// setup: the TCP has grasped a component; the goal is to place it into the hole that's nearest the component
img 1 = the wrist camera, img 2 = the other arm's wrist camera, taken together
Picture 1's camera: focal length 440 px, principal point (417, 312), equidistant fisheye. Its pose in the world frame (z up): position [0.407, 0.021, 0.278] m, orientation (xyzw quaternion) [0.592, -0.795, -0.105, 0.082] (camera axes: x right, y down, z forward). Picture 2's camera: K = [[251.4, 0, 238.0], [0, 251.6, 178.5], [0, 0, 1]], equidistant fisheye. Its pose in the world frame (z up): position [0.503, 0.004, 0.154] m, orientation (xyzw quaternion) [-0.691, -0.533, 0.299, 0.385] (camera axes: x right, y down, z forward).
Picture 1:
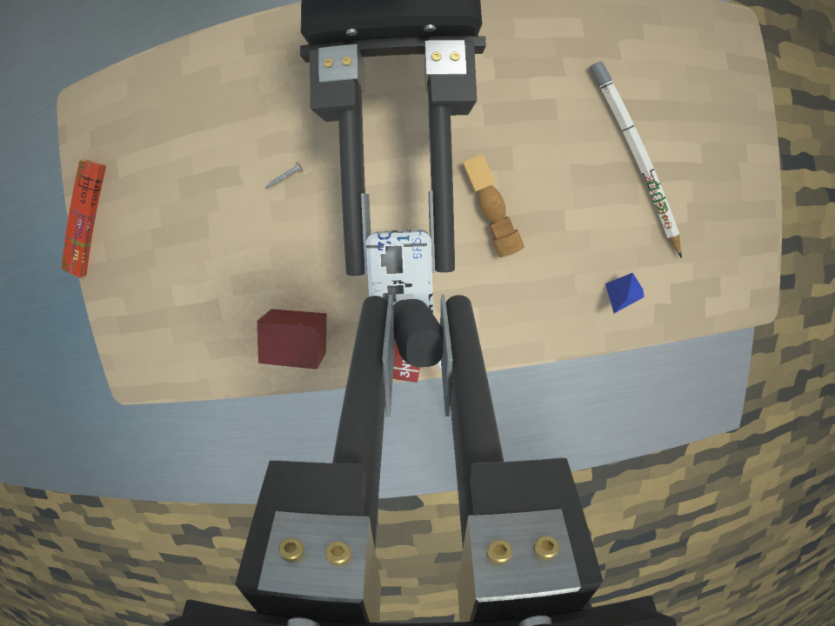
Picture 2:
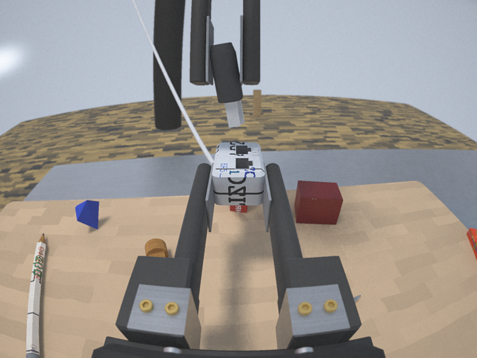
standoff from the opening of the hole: 17.0 mm
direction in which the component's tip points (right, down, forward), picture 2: [0.16, 0.85, 0.50]

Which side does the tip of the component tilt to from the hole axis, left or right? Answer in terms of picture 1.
left
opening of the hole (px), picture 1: (396, 299)
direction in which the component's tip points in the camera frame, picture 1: [-0.16, -0.28, 0.95]
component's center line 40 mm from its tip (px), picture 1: (420, 340)
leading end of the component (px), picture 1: (404, 307)
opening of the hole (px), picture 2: (241, 149)
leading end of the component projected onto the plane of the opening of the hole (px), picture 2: (235, 149)

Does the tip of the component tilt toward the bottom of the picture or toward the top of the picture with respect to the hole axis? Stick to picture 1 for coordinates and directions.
up

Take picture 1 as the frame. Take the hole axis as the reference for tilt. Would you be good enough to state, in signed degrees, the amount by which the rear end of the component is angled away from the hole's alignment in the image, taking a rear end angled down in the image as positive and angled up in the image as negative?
+2°
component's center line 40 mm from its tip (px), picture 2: (223, 57)
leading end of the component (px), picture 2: (235, 123)
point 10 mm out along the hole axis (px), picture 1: (394, 304)
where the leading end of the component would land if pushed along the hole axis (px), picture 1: (405, 298)
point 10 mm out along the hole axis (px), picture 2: (242, 134)
